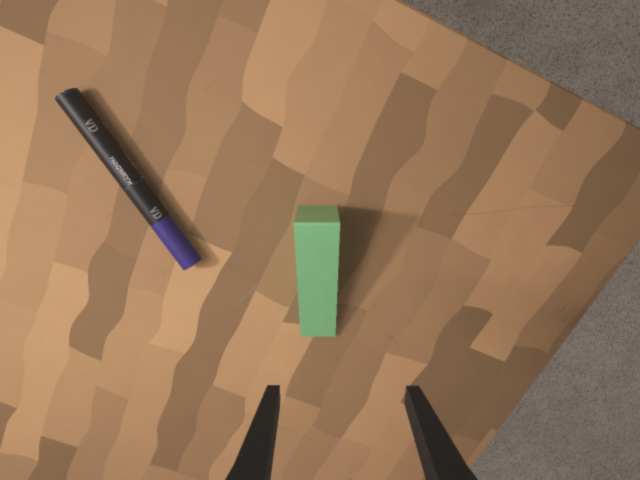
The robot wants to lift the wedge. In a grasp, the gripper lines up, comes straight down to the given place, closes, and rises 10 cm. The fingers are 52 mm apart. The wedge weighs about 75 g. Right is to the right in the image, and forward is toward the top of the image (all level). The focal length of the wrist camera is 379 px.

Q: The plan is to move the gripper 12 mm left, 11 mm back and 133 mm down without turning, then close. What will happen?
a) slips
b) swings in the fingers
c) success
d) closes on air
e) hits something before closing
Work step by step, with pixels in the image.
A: Open fingertips: [282, 284] and [350, 284]
Their height above the table: 13 mm
Way in: clear.
The fingers overlap it by 14 mm from their tips.
Width at the pads: 28 mm
Once gripped, the pads press on it head-on.
Weight: about 75 g
Center of mass: [317, 262], 20 mm horizontally from the middle of where it's gripped
The pads can hold that.
Answer: c
